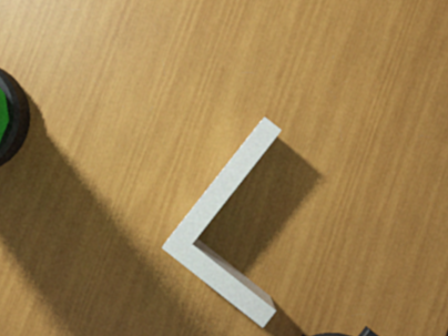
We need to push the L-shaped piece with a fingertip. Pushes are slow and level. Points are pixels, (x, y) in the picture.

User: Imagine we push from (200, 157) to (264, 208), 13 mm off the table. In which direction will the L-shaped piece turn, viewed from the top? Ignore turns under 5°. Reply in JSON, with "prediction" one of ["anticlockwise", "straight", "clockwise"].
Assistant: {"prediction": "clockwise"}
